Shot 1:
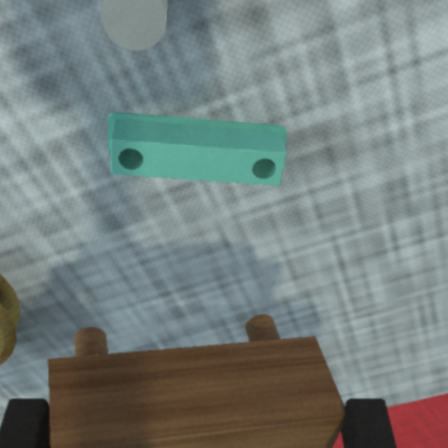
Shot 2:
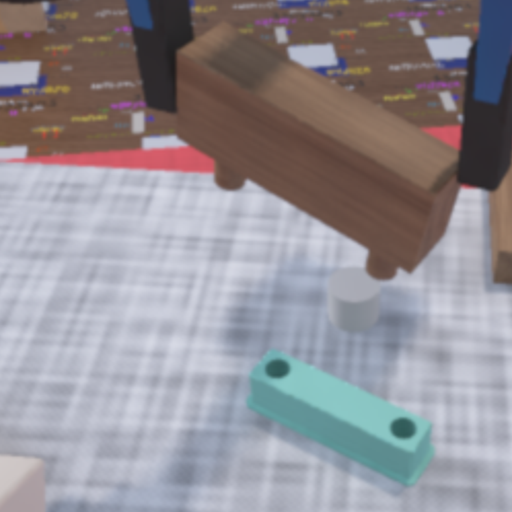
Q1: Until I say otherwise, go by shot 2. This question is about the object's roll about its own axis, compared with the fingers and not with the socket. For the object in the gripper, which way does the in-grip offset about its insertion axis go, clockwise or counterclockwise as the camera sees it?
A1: clockwise

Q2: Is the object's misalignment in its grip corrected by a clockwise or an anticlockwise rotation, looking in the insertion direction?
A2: Anticlockwise

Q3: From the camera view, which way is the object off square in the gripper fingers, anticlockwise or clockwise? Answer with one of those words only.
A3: clockwise

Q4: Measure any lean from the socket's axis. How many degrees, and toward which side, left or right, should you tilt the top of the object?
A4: 8 degrees, left

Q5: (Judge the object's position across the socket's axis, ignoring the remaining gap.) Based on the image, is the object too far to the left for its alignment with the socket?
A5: Yes

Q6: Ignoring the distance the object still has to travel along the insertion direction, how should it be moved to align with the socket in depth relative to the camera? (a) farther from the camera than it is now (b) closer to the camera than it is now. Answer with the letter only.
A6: a

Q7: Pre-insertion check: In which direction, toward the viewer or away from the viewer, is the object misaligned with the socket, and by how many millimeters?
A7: Toward the viewer, 2 mm

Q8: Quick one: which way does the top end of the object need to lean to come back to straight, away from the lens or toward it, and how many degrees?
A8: Away from the lens, 6°

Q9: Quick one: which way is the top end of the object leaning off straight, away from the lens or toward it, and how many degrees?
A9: Toward the lens, 6°

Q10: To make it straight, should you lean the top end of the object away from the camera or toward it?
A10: away
